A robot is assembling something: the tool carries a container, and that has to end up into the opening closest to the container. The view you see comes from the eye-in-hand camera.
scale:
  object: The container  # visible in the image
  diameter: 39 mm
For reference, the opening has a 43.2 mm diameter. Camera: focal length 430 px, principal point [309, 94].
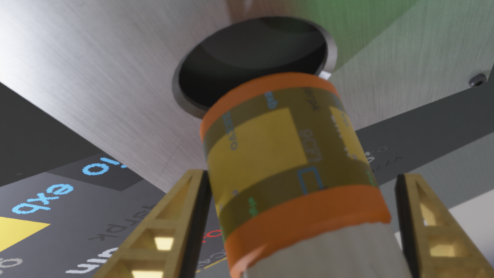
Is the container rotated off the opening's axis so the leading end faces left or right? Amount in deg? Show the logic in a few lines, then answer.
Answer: Leading end at [269, 112]
30 mm back along its center line: [302, 214]
If it were straight, that would be at [302, 214]
The difference has a component of 0.0 px right
At about 4.17 px/mm, that's 0.0 / 4.17 = 0.0 mm
Its back end leans asin(0.0 / 30) = 0° that way
=> 0 degrees
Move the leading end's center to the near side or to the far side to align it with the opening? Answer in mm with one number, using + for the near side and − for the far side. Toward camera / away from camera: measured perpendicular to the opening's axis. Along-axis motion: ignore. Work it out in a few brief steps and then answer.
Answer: Leading end at [269, 112], opening at [258, 76]
Gap along the axis ≈ 10.0 mm
Pushed straight in, it lands at [260, 84]
Its miss has a component of 7.6 px to the far side
Scale that way ≈ 2.01 px/mm
Offset = 7.6 / 2.01 = 3.8 mm
=> +3.8
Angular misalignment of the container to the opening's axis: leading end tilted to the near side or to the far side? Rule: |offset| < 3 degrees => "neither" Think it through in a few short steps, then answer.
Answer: Leading end at [269, 112]
30 mm back along its center line: [302, 214]
If it were straight, that would be at [302, 214]
The difference has a component of 0.0 px to the far side
At about 1.22 px/mm, that's 0.0 / 1.22 = 0.0 mm
Its back end leans asin(0.0 / 30) = 0° that way
=> neither
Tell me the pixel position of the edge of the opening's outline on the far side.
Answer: [270, 113]
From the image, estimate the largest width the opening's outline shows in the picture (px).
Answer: 155 px
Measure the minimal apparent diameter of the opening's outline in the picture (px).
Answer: 90 px
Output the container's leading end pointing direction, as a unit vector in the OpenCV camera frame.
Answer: [-0.31, -0.80, 0.51]
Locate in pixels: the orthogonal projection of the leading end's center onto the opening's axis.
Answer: [267, 105]
